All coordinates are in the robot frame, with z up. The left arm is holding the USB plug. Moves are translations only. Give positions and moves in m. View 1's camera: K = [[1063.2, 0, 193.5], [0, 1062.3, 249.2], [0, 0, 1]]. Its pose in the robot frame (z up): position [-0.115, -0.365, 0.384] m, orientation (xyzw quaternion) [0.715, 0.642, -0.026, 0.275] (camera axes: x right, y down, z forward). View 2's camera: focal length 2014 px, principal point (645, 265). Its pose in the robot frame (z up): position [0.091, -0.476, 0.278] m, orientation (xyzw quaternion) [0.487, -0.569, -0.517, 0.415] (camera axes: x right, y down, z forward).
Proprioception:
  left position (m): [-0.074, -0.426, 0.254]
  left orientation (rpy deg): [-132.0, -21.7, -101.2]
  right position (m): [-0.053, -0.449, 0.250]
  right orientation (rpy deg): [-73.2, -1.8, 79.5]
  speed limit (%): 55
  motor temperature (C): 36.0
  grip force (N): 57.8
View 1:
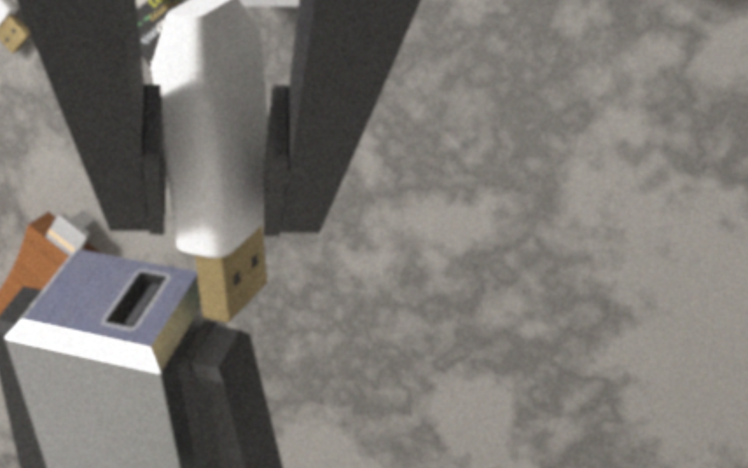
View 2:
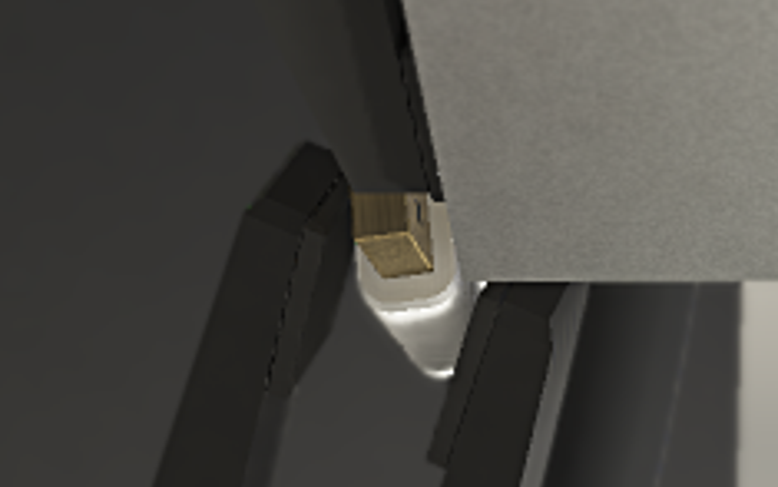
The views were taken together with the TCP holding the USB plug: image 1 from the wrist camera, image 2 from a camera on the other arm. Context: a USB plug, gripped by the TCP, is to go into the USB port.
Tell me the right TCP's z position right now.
0.250 m
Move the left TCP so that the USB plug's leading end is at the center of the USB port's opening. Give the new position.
[-0.074, -0.443, 0.253]
